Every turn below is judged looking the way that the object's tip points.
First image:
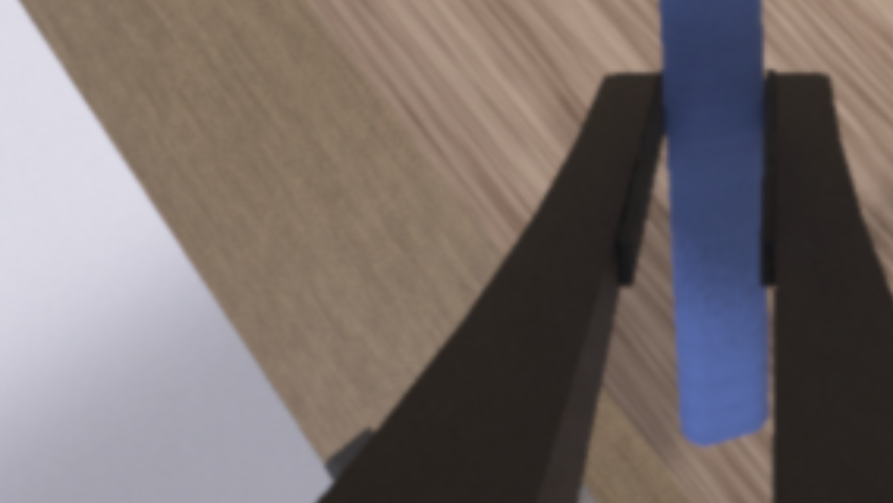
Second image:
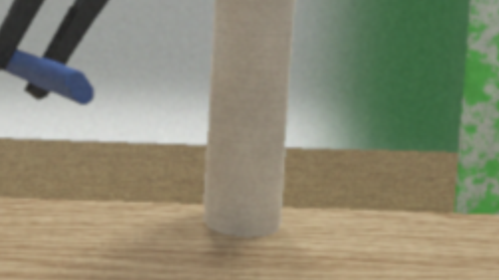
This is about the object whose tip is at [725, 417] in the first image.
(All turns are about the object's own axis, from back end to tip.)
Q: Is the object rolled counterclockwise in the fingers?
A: yes
